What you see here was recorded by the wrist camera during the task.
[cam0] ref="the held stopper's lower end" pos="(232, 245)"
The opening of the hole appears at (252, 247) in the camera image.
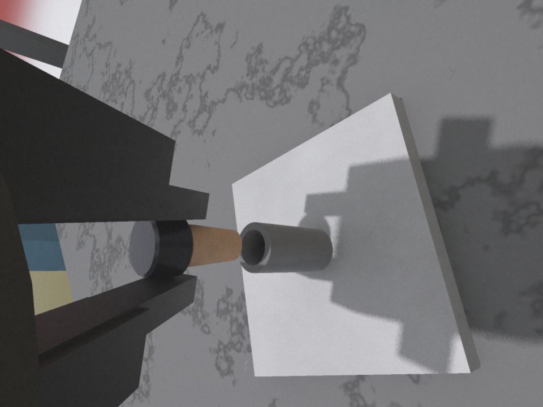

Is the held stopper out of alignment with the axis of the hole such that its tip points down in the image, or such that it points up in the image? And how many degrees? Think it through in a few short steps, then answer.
Tip at (232, 245)
30 mm back along its center line: (161, 245)
If it were straight, that would be at (162, 241)
The difference has a component of 3.8 px down in the image
At about 2.99 px/mm, that's 3.8 / 2.99 = 1.3 mm
Its tail end leans asin(1.3 / 30) = 2° that way, so its tip points up in the image
Answer: 2 degrees up
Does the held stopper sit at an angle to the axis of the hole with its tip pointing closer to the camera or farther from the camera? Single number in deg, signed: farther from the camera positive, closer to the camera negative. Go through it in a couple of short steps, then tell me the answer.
Tip at (232, 245)
30 mm back along its center line: (161, 245)
If it were straight, that would be at (162, 241)
The difference has a component of 0.4 px farther from the camera
At about 1.44 px/mm, that's 0.4 / 1.44 = 0.3 mm
Its tail end leans asin(0.3 / 30) = 1° that way, so its tip points closer to the camera
Answer: -1
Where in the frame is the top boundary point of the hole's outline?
(253, 229)
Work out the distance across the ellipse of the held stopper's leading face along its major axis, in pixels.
31
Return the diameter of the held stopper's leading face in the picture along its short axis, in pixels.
19
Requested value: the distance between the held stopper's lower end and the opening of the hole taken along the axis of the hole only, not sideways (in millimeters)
12.4
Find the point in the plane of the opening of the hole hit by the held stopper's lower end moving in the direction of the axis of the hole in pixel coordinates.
(256, 246)
